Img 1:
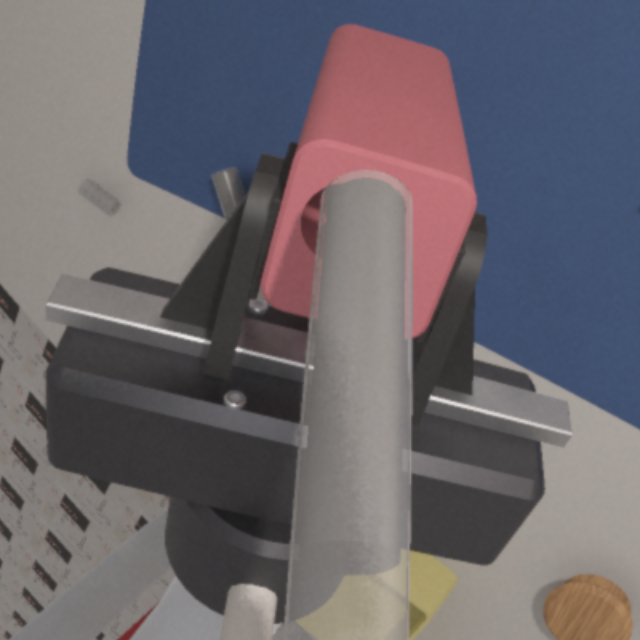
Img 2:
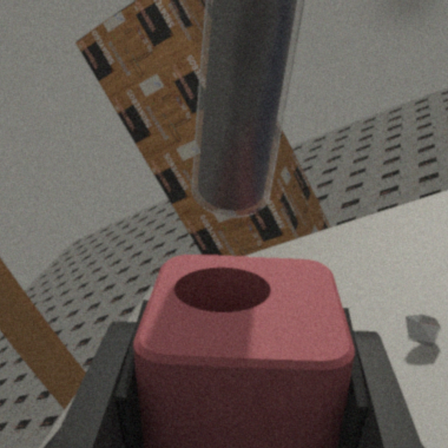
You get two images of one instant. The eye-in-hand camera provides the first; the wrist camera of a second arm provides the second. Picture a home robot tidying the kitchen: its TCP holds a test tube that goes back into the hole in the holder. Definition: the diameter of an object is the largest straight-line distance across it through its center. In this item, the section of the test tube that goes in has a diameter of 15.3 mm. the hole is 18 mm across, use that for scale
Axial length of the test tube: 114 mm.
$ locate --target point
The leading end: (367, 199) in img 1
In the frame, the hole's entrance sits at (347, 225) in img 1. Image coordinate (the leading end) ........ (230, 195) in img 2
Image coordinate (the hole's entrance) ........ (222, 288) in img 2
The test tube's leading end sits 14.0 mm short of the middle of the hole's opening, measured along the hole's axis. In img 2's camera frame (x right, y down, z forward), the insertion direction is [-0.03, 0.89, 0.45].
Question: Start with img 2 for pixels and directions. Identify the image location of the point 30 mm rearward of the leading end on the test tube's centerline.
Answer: (248, 53)
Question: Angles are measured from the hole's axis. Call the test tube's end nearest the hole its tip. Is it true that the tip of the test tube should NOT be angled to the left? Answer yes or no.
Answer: yes
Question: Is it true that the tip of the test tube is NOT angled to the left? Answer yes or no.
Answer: no
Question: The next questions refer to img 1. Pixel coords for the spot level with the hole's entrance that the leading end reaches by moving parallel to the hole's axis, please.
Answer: (369, 167)
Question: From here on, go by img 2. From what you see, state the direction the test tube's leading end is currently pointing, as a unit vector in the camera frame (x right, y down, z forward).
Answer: [-0.11, 0.68, 0.72]
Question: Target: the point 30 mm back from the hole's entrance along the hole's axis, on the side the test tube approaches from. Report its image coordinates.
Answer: (225, 126)
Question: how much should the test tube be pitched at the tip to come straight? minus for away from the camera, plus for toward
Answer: +20°
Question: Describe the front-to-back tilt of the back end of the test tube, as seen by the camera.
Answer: Leaning toward the camera
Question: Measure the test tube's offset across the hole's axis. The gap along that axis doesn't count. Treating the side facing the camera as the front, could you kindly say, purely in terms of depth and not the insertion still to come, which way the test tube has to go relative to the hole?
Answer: Toward the front
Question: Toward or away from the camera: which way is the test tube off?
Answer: Away from the camera
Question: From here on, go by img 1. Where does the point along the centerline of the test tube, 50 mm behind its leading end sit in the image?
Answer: (353, 468)
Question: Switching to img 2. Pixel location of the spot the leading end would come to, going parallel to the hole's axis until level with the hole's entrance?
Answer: (228, 259)
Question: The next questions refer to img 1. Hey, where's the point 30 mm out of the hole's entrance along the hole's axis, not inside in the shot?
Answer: (338, 310)
